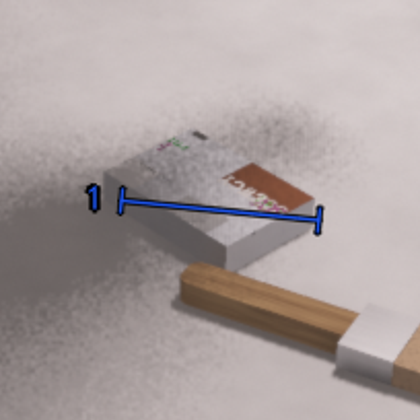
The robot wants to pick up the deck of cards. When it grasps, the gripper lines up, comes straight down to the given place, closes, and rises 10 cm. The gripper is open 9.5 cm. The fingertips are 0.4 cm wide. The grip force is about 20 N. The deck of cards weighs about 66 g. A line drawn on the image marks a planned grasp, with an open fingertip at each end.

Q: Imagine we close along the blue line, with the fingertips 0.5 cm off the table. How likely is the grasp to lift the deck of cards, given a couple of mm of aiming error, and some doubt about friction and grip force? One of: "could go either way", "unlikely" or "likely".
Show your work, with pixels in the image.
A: Open fingertips: (121, 200) and (318, 220)
Way in: a finger hits the deck of cards at (121, 179).
Answer: unlikely
